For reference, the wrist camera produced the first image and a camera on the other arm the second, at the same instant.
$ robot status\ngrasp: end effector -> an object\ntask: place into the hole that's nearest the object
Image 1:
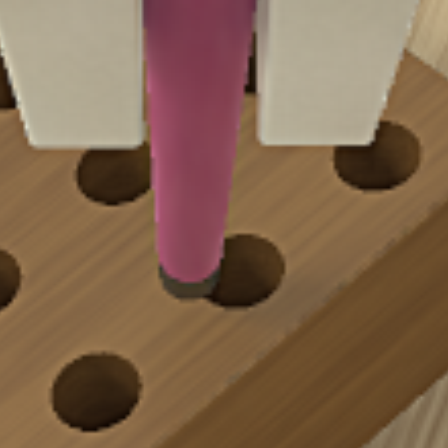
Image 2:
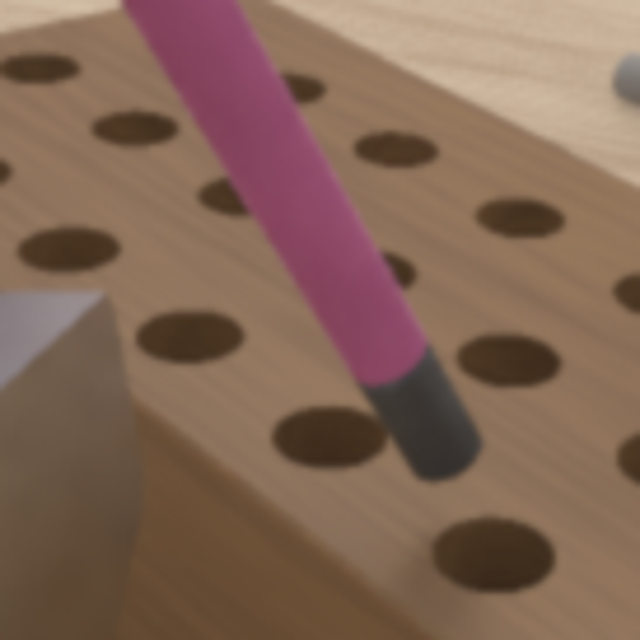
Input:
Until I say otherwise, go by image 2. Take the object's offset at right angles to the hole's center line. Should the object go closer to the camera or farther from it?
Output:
Closer
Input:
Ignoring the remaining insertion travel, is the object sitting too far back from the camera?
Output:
Yes.
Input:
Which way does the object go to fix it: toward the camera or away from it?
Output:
Toward the camera, 5.6 mm.
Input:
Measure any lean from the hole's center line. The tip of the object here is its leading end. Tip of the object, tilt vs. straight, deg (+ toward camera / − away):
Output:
-10.8°
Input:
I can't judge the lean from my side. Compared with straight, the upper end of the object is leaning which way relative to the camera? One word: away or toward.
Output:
toward
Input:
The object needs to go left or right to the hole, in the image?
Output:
Right
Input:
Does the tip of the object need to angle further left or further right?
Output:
Further left
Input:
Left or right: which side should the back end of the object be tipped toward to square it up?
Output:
Right
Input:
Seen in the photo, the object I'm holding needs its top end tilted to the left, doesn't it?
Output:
No
